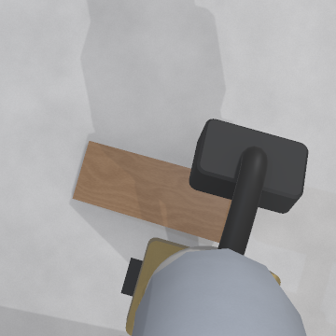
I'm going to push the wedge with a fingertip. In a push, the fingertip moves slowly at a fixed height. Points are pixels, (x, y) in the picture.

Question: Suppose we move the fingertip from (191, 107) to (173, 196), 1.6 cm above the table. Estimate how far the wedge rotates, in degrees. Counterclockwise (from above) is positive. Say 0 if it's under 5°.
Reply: 0
